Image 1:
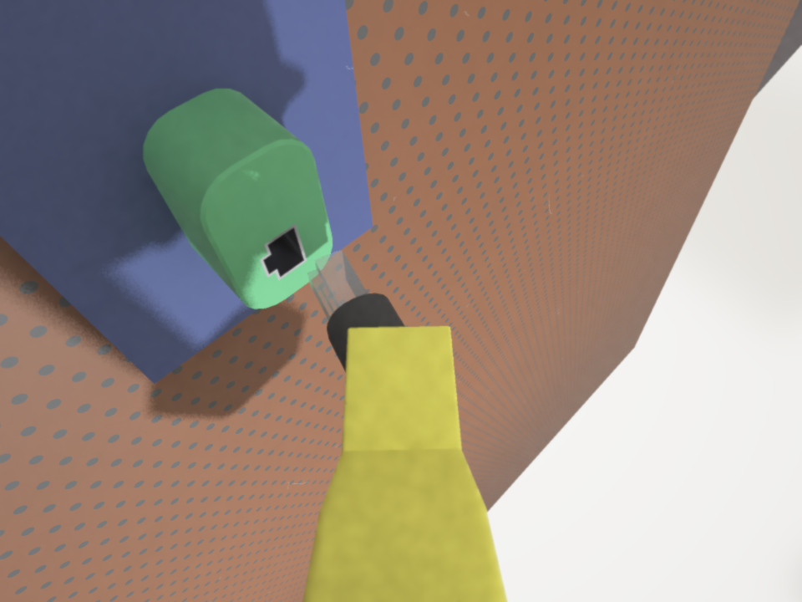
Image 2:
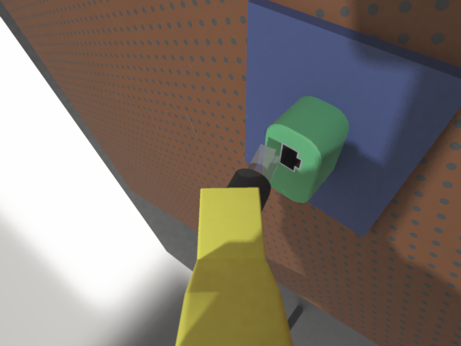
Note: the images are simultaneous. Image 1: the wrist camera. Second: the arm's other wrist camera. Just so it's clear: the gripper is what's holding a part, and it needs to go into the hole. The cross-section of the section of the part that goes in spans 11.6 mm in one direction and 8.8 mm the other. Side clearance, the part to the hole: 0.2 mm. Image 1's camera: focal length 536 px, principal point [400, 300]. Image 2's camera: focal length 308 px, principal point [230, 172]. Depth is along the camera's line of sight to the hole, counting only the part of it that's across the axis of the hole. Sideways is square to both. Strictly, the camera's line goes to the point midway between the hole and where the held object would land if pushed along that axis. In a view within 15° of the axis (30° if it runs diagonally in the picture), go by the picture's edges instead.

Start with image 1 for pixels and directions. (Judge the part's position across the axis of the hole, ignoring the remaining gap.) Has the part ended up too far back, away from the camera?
Yes
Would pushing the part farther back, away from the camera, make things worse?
Yes
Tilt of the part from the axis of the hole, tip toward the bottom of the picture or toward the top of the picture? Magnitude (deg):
up, 15 degrees
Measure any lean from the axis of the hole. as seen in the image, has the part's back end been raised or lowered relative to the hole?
it's been lowered.
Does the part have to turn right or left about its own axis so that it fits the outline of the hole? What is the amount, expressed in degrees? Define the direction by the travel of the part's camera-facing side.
left, 3 degrees
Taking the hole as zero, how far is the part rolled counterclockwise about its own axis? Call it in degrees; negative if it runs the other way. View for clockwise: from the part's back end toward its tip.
-3
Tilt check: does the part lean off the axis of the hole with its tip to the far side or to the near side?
far side
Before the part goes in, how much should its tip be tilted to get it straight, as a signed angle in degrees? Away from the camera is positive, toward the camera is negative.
-5°
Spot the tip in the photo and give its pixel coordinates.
[330, 269]
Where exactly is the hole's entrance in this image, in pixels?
[286, 252]
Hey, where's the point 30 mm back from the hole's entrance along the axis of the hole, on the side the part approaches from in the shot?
[373, 336]
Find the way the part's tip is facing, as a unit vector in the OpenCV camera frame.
[-0.46, -0.74, 0.49]
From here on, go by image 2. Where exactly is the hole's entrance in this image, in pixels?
[288, 157]
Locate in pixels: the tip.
[267, 155]
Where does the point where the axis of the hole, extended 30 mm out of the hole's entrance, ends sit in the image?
[243, 205]
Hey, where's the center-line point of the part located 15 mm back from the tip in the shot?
[252, 183]
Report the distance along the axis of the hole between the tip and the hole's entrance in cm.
0.8 cm
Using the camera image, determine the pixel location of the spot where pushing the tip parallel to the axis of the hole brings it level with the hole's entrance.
[278, 144]
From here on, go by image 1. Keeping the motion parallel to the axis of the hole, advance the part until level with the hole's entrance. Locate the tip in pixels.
[309, 250]
